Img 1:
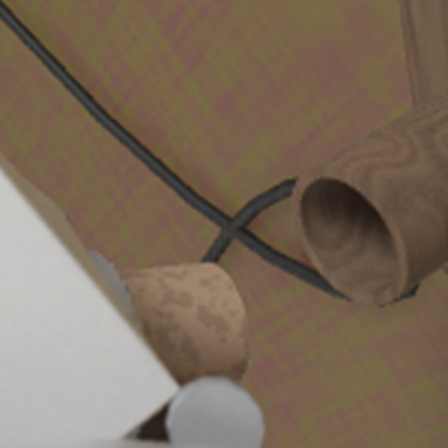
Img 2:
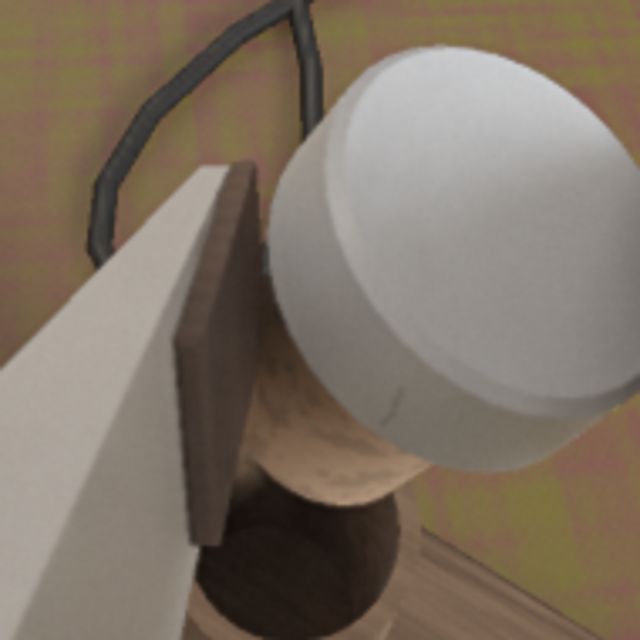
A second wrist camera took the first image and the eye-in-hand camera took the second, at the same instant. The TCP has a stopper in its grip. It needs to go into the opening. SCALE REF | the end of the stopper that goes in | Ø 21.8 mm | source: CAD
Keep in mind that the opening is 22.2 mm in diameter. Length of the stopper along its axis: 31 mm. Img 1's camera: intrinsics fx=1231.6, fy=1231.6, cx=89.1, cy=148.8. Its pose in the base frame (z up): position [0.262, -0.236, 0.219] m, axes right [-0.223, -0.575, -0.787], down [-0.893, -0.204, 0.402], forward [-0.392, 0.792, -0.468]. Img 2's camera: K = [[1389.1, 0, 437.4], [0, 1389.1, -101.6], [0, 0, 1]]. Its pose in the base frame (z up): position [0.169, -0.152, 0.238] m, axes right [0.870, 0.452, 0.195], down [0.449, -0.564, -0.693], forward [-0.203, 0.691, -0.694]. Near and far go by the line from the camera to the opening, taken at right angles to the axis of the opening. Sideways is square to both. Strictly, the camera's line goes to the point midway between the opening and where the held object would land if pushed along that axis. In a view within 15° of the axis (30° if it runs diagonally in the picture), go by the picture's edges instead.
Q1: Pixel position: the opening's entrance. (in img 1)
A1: [346, 236]
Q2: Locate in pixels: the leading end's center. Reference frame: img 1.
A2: [215, 324]
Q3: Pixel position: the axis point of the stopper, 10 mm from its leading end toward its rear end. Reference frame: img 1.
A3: [160, 335]
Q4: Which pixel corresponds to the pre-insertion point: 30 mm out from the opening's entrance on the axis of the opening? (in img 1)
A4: [218, 317]
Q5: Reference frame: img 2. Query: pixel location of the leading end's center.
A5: [329, 386]
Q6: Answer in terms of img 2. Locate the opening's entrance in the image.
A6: [294, 526]
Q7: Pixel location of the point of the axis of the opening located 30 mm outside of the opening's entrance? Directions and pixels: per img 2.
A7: [336, 396]
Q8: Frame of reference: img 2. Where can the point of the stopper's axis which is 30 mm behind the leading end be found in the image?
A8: [508, 217]
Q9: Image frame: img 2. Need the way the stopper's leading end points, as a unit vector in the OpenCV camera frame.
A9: [-0.49, 0.63, 0.60]
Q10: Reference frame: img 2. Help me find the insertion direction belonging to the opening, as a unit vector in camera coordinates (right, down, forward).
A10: [-0.20, 0.69, 0.69]
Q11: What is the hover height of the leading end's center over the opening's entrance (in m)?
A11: 0.0308 m
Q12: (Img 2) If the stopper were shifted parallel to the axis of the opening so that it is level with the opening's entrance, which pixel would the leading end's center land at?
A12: [287, 521]
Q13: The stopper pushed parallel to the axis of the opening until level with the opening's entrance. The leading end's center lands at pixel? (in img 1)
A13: [347, 240]
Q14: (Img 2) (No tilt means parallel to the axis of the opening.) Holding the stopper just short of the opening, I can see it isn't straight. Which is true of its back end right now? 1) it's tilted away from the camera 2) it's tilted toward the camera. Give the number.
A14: 1
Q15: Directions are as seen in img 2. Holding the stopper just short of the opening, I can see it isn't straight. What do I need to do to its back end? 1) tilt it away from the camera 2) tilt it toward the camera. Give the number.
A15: 2
